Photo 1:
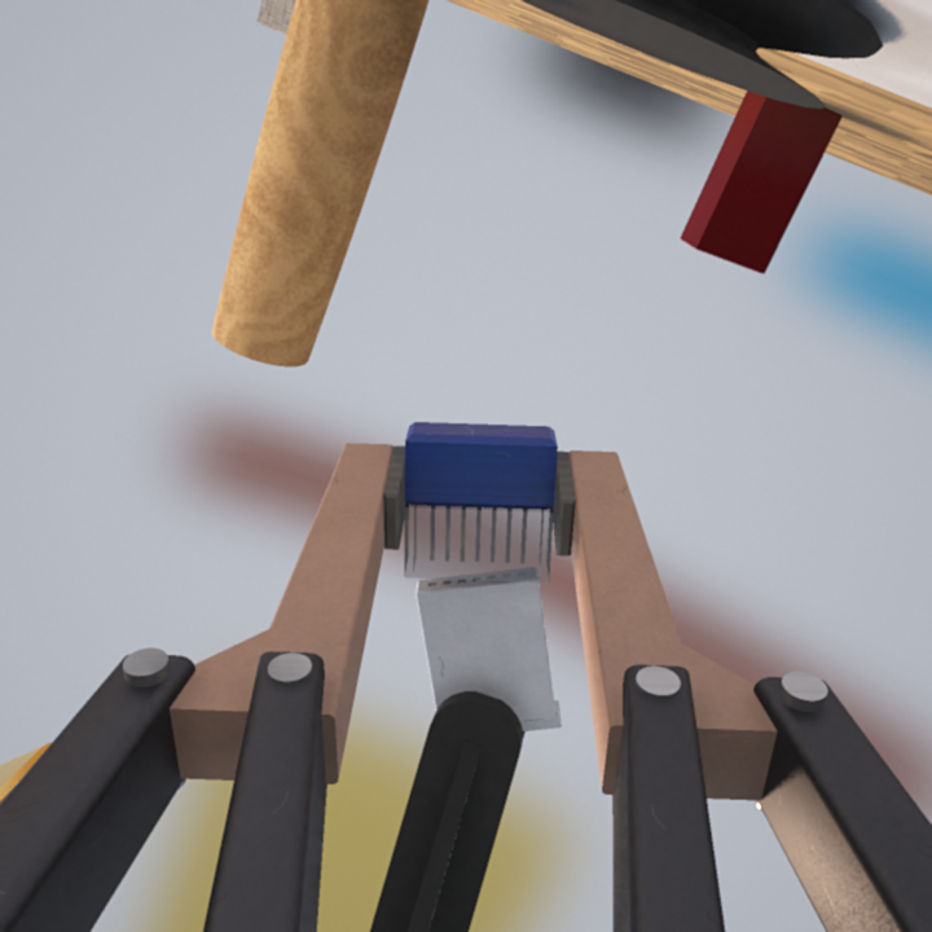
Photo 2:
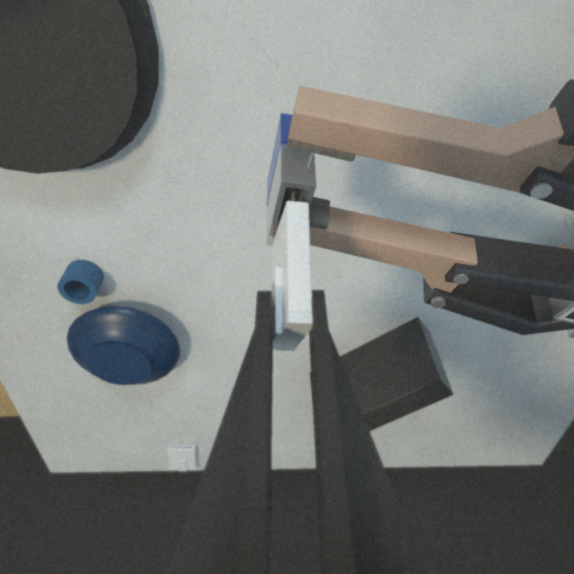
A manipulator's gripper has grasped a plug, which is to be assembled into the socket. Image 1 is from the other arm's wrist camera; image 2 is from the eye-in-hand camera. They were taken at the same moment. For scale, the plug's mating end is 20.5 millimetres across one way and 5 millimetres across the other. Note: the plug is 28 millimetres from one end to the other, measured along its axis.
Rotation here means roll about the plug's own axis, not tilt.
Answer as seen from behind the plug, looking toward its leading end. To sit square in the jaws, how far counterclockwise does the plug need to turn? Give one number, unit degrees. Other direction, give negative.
+11
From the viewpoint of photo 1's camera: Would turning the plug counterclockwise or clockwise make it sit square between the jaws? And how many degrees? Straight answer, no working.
11° clockwise
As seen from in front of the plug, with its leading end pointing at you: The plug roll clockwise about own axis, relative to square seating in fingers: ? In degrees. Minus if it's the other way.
-11
